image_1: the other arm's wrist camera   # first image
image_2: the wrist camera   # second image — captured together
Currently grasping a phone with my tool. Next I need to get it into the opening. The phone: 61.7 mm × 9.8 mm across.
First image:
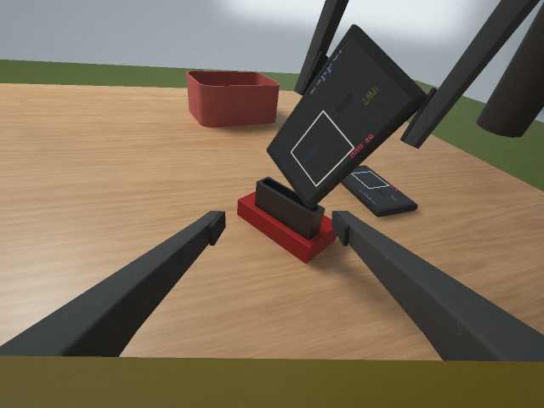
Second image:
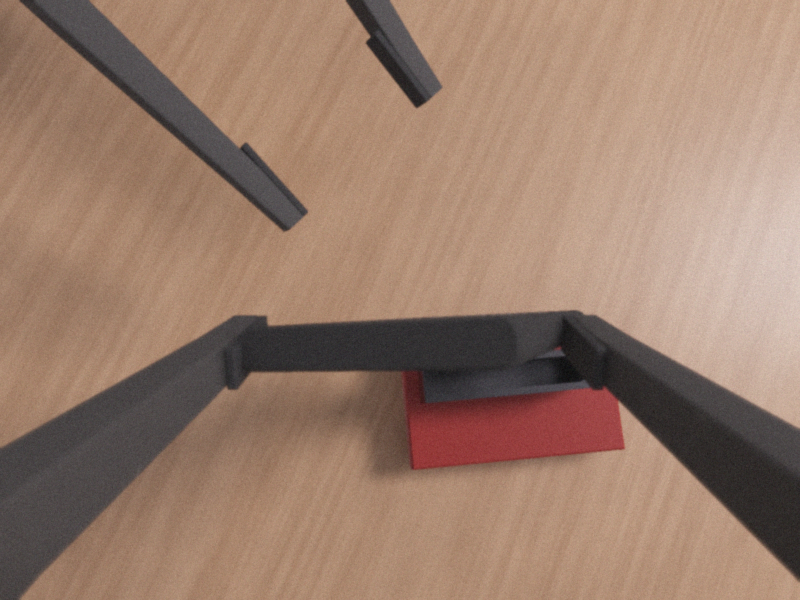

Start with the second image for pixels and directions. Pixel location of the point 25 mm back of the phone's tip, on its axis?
(476, 330)
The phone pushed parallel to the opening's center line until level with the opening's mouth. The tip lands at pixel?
(483, 336)
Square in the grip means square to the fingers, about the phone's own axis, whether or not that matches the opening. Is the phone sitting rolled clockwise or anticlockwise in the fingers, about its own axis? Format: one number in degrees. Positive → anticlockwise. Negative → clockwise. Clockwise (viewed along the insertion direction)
3
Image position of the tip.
(496, 327)
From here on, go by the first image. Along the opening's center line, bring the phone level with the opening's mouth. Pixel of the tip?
(284, 204)
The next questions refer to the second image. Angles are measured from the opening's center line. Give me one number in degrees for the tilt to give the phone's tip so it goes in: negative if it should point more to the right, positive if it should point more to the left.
+26°
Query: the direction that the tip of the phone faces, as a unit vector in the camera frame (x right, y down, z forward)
[0.40, 0.01, 0.92]
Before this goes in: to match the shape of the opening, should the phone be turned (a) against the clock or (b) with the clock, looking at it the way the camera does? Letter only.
a
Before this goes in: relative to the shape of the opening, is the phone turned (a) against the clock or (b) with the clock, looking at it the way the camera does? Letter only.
b
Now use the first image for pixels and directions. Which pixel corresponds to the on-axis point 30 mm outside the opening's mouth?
(294, 164)
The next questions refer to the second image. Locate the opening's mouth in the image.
(509, 374)
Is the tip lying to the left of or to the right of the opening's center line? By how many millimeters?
10.0 mm left
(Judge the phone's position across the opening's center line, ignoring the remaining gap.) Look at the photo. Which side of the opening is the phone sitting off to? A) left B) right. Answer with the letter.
A
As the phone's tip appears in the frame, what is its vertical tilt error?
Tip tilted up
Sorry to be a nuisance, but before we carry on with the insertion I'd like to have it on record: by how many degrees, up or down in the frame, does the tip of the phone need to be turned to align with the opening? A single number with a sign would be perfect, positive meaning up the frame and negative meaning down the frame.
-9°
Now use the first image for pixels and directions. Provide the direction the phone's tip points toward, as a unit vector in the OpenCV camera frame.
[-0.49, 0.56, 0.67]
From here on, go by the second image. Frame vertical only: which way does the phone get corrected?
Toward the bottom
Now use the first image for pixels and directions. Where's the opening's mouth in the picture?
(289, 194)
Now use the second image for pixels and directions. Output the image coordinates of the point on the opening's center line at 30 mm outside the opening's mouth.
(529, 370)
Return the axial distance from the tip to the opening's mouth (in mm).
26.8
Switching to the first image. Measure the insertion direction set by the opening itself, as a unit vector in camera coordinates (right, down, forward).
[-0.10, 0.81, 0.57]
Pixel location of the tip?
(289, 177)
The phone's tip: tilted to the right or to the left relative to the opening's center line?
left
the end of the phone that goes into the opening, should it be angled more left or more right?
right
